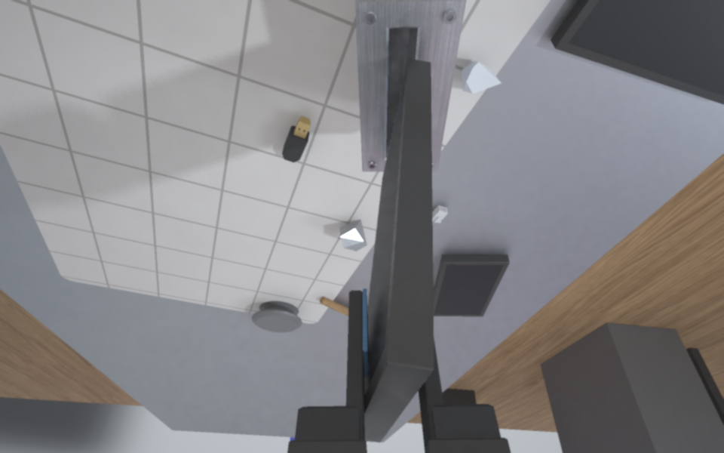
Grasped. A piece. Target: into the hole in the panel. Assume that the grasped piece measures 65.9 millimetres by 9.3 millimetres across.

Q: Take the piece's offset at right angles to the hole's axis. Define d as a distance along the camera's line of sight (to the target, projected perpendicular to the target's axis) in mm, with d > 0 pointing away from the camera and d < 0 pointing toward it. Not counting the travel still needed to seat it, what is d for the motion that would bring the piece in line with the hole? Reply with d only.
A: -7.5
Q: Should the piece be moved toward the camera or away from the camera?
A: toward the camera
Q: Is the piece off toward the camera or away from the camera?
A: away from the camera
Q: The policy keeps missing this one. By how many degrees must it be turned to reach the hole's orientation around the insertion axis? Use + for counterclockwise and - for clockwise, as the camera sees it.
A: 9°
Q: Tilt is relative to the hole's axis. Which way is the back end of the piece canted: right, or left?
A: It's canted left.
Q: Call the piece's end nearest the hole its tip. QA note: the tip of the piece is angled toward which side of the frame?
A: Right
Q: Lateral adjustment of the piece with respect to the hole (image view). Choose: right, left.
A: Left
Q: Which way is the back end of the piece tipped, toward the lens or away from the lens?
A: Toward the lens
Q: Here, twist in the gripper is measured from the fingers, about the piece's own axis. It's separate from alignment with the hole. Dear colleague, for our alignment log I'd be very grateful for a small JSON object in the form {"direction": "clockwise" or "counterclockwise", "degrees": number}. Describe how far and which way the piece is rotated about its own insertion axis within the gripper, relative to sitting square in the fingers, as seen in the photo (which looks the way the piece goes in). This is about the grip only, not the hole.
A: {"direction": "clockwise", "degrees": 9}
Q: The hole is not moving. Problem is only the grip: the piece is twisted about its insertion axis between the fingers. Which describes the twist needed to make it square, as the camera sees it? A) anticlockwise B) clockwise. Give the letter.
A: A
